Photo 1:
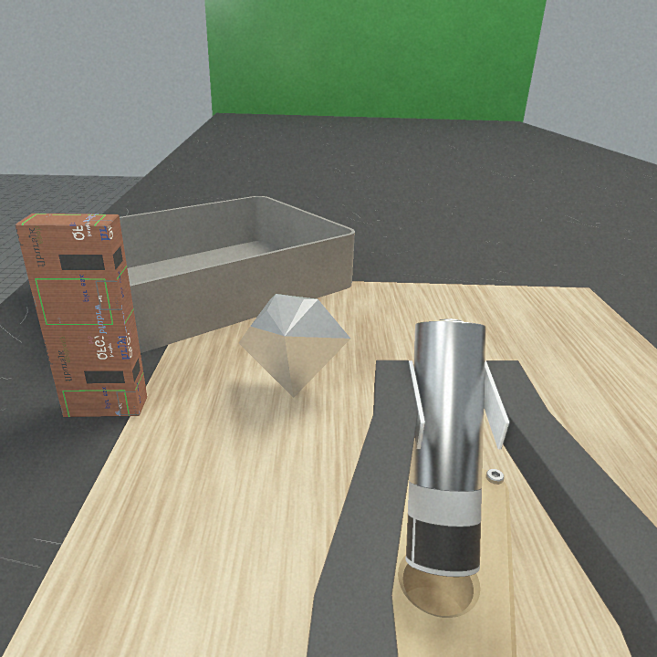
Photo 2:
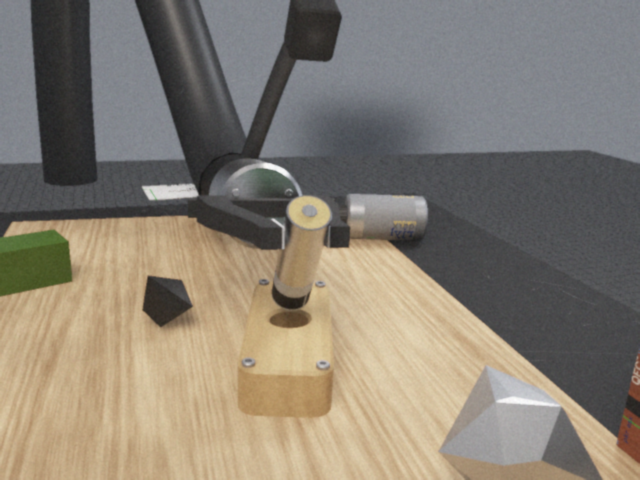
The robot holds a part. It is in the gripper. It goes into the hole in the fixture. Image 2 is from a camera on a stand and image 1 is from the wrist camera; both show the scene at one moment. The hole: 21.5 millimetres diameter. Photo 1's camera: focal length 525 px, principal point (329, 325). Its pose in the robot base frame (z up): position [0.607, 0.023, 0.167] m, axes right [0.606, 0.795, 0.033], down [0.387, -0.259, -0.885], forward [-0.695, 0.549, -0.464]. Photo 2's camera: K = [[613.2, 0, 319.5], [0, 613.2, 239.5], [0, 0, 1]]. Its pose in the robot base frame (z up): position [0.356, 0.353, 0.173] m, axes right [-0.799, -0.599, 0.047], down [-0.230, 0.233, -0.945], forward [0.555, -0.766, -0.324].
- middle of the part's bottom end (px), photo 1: (442, 564)
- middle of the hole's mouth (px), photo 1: (438, 579)
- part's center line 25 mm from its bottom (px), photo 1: (445, 476)
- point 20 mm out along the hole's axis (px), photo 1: (447, 533)
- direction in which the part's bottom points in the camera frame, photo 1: [-0.06, 0.99, -0.11]
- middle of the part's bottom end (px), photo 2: (290, 294)
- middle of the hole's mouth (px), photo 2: (289, 317)
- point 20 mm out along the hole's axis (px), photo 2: (290, 283)
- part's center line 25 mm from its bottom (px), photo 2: (296, 268)
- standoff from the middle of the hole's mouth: 11.9 mm
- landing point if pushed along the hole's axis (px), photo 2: (289, 314)
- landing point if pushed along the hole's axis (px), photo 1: (436, 591)
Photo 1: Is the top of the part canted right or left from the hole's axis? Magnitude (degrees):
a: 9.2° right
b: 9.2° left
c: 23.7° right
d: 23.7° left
b
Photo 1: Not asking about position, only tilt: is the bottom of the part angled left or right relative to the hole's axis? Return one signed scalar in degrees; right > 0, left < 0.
9.2
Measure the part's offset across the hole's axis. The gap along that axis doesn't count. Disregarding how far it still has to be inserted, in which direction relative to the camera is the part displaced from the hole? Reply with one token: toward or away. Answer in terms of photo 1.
toward
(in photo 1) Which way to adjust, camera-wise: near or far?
Far.
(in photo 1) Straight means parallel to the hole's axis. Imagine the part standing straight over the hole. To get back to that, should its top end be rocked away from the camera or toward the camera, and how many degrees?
Toward the camera, 32.6 degrees.
